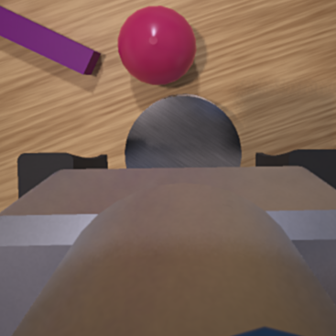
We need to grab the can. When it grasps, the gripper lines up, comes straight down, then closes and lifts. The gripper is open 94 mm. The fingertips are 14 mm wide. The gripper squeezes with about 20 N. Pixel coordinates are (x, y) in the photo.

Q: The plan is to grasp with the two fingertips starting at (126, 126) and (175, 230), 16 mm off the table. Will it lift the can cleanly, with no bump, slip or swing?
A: No.
